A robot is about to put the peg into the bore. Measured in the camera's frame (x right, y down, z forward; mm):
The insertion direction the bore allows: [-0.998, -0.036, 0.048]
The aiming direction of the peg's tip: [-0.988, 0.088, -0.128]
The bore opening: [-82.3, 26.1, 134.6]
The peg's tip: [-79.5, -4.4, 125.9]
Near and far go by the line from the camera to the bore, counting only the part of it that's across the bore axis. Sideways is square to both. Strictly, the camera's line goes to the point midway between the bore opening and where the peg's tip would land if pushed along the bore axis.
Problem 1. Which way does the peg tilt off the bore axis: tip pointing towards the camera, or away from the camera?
towards
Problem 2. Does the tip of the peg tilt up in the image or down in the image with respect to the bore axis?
down
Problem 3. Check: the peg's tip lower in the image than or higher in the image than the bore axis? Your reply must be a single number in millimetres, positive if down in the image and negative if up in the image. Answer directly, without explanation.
-29.5
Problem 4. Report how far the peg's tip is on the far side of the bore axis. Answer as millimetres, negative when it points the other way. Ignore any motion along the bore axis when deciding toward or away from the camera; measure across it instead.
-11.9
